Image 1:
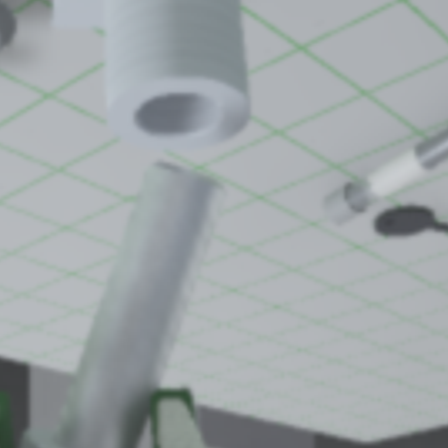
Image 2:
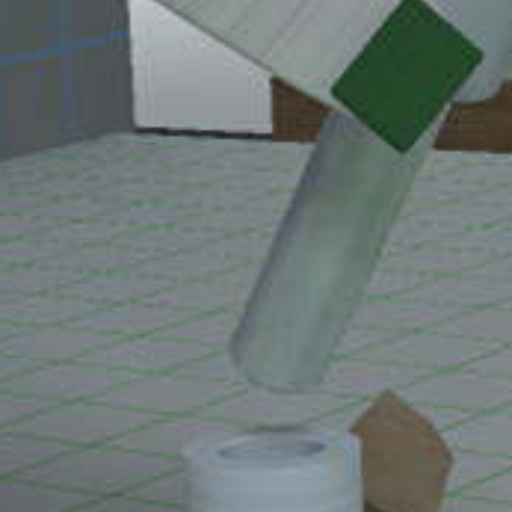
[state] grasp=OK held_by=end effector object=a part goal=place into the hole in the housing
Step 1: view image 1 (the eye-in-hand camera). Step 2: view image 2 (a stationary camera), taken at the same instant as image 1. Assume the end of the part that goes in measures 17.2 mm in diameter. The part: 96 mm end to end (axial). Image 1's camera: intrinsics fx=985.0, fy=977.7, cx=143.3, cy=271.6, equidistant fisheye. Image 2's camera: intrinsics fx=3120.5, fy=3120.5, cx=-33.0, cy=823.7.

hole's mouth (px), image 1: (178, 116)
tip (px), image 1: (189, 173)
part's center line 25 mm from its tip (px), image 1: (149, 288)
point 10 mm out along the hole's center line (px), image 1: (181, 158)
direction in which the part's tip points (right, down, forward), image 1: [0.33, -0.95, 0.01]
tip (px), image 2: (272, 369)
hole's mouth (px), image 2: (271, 446)
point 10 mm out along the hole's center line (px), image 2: (268, 389)
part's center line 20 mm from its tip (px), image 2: (316, 270)
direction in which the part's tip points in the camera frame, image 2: [-0.30, 0.72, 0.62]
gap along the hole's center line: 13.0 mm
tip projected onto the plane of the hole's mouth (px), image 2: (275, 444)
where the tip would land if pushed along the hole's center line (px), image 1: (186, 118)

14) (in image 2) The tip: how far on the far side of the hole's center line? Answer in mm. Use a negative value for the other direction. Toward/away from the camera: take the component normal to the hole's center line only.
1.7

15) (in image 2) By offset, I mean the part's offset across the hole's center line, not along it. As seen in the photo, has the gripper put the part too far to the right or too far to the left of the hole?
It has put it too far to the right.

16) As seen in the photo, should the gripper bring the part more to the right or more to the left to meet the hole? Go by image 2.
It should bring it more to the left.

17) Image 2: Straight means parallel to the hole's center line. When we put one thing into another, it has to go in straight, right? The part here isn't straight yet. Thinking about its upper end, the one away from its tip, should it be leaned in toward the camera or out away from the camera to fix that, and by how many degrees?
Out away from the camera, 19 degrees.

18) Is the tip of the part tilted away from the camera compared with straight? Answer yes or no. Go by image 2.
yes

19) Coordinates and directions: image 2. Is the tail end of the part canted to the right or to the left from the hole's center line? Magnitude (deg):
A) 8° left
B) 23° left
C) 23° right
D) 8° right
C

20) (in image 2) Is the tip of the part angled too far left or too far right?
Too far left

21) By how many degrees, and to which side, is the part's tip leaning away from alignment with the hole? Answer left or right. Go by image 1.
22 degrees, right

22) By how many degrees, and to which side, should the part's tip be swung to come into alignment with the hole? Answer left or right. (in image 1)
22 degrees, left
